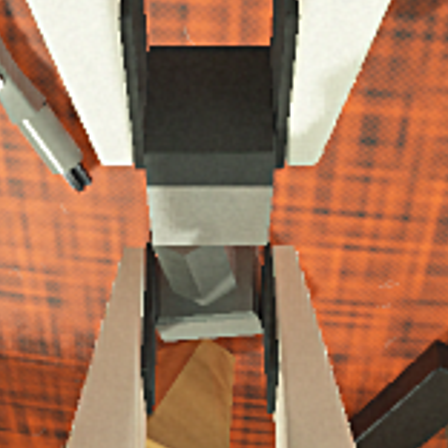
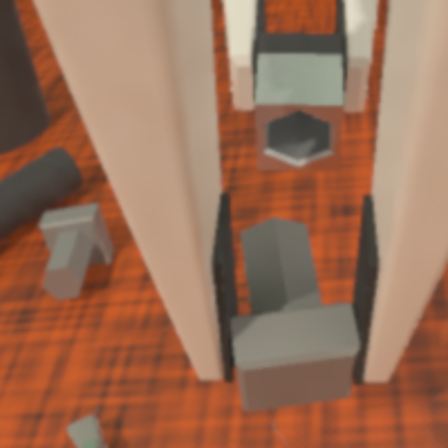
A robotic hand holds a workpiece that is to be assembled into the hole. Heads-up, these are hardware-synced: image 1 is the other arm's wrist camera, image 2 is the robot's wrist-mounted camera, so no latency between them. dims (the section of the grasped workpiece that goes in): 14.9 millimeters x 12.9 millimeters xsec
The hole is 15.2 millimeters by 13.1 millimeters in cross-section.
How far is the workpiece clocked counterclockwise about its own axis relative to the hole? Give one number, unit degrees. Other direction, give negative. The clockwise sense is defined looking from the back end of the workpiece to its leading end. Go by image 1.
0
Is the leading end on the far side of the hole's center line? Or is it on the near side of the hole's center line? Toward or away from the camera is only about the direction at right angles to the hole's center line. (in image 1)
Far side
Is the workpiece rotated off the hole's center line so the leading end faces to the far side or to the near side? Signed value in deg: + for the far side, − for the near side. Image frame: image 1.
-1
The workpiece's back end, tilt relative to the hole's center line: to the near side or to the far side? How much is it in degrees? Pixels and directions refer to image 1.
1 deg to the far side
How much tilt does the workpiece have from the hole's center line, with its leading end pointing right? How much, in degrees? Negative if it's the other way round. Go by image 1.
-9
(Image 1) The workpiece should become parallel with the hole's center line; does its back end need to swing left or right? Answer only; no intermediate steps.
Left
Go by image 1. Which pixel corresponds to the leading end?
(184, 220)
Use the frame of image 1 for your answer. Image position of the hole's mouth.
(209, 192)
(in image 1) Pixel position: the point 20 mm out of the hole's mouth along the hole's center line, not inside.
(210, 254)
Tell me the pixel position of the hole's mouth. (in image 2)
(298, 139)
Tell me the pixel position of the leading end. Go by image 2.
(273, 239)
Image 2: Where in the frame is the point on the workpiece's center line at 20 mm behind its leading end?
(288, 326)
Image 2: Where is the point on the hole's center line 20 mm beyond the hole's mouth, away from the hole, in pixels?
(297, 213)
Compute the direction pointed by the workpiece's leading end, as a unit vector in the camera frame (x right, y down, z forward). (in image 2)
[-0.15, -0.89, 0.42]
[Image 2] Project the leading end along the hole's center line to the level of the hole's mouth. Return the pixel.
(276, 163)
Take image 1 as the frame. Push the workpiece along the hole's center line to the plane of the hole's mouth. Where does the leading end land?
(181, 154)
